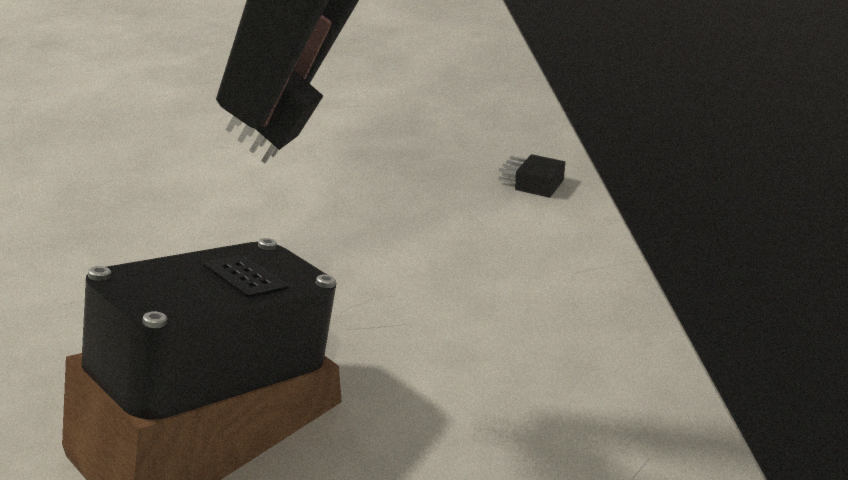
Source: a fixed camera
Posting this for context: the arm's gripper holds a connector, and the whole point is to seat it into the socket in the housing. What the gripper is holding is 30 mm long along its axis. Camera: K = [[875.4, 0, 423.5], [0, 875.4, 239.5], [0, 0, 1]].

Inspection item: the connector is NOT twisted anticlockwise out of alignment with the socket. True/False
False
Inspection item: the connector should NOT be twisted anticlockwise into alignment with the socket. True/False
True
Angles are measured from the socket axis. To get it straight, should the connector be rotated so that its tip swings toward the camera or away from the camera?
Toward the camera
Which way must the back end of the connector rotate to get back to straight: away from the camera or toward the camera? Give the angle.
Away from the camera, 27.1°
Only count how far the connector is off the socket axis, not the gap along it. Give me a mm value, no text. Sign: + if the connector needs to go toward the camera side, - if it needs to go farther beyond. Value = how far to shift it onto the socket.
7.0
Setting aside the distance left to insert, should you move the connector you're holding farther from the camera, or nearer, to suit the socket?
Nearer
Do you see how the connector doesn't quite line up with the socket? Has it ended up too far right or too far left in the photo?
It's ended up too far left.
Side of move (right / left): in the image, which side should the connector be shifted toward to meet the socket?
Right
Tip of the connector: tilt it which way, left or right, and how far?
17.4° to the right
